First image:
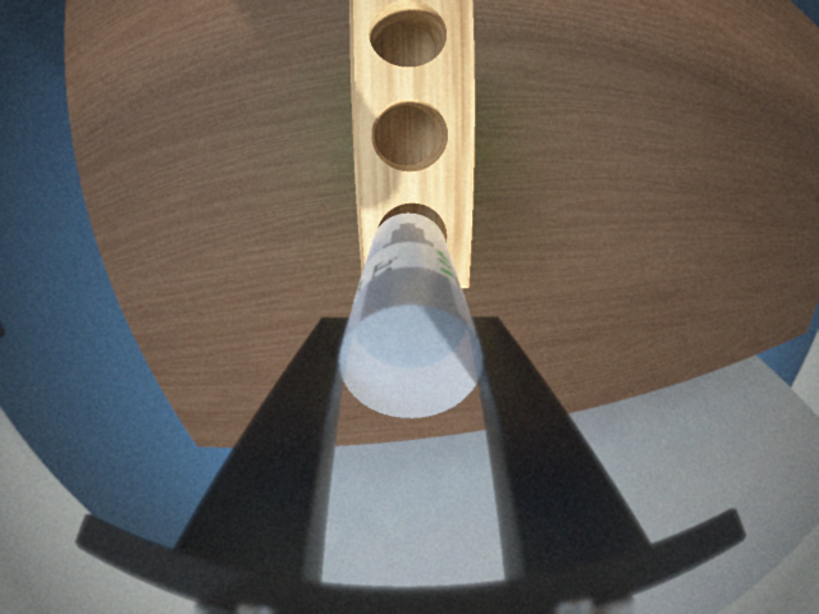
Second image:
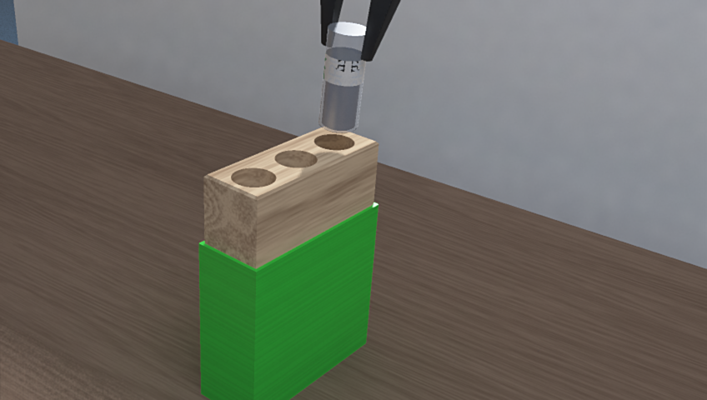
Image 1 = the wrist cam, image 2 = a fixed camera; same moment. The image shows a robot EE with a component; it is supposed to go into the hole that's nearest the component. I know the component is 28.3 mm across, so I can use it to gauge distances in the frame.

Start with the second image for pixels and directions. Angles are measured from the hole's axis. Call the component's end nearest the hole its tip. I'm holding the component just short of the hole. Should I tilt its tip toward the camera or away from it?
Toward the camera.
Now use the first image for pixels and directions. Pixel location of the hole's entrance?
(411, 237)
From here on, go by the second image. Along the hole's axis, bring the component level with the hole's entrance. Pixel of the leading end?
(337, 142)
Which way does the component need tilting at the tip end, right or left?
Right
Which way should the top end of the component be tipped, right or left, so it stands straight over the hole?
It should be tipped left.
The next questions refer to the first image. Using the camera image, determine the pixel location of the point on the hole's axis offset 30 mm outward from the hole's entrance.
(417, 263)
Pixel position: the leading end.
(408, 248)
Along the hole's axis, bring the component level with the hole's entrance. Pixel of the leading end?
(406, 238)
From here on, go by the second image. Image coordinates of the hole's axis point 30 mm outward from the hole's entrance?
(336, 103)
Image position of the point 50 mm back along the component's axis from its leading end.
(345, 59)
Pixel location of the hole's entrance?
(334, 142)
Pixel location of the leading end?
(338, 125)
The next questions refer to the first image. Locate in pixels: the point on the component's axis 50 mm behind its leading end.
(409, 314)
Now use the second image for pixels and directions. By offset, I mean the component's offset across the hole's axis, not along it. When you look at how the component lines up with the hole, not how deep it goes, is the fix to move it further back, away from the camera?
Yes
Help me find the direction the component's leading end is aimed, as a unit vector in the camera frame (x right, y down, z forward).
[-0.11, 0.87, 0.47]
